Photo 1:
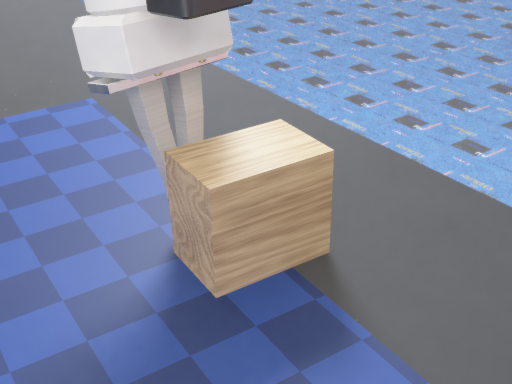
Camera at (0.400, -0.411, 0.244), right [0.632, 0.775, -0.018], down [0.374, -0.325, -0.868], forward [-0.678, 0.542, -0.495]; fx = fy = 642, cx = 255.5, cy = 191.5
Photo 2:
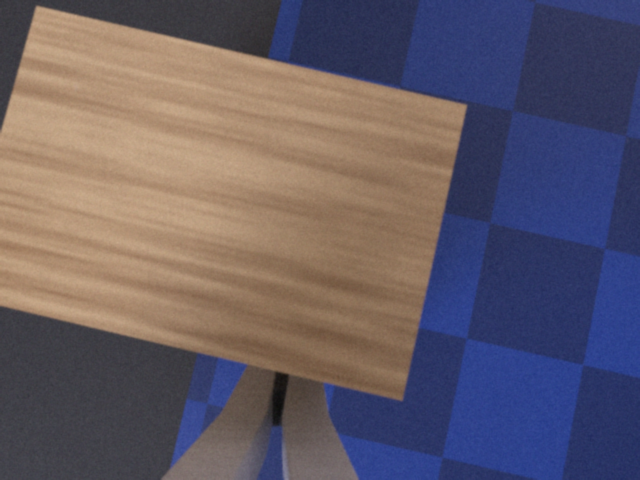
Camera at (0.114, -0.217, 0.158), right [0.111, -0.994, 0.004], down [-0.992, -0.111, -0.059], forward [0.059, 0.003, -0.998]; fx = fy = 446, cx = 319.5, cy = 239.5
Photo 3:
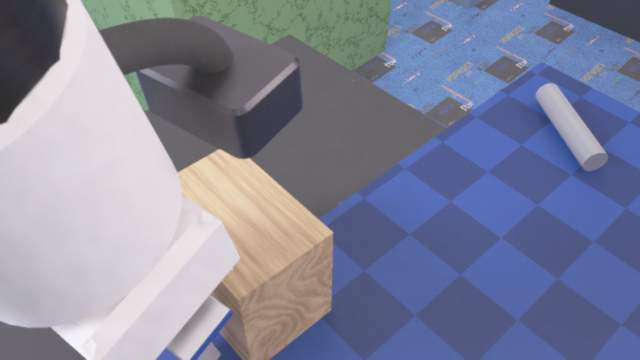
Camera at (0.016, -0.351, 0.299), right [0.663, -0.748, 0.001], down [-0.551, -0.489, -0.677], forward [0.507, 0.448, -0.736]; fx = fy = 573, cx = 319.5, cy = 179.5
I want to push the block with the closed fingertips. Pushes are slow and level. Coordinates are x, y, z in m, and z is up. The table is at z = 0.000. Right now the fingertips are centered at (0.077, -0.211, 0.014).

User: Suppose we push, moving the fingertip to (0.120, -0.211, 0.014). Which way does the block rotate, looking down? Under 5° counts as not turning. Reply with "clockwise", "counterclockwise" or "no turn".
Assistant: counterclockwise

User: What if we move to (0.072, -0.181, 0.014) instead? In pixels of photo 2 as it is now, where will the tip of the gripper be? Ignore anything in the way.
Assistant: (189, 388)

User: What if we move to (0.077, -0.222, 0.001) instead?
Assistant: (319, 376)
